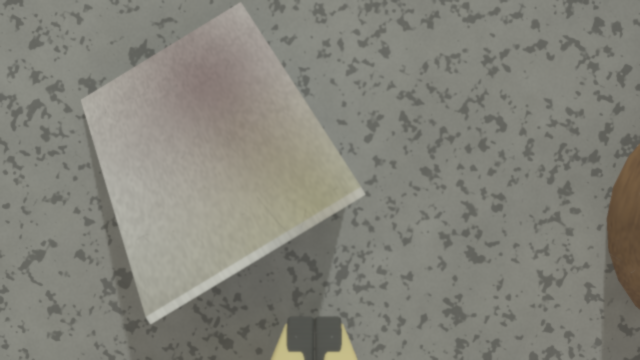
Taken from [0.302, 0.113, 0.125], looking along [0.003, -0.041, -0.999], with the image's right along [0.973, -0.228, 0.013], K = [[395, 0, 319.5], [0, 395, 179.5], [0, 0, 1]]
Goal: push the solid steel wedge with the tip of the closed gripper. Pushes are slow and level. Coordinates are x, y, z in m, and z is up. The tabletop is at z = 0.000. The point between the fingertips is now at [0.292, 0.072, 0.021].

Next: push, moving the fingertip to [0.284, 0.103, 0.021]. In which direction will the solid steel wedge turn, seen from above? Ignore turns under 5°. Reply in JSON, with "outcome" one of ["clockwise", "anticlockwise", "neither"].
{"outcome": "neither"}

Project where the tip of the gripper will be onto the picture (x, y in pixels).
[257, 216]

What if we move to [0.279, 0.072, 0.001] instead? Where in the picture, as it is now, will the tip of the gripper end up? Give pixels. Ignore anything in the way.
[274, 307]
